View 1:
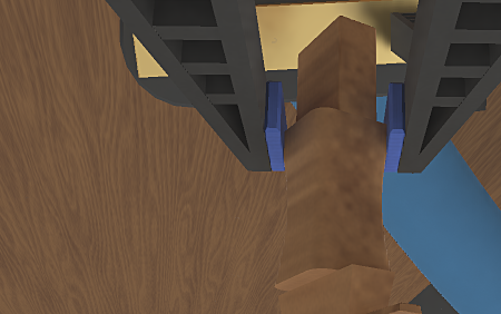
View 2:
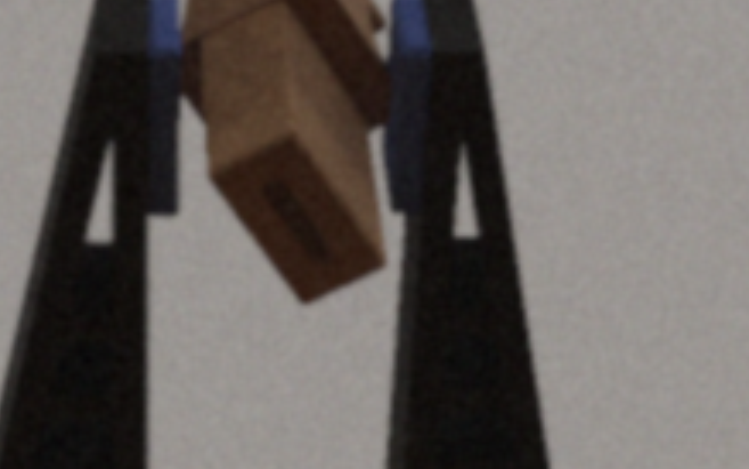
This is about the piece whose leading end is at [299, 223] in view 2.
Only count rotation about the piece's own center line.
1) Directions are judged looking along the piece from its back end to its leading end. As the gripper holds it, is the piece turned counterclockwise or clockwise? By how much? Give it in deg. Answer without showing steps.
31 degrees clockwise
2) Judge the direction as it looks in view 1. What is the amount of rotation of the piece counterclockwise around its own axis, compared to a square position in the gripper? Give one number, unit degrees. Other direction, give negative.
-31
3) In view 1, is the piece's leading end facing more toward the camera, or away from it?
Away
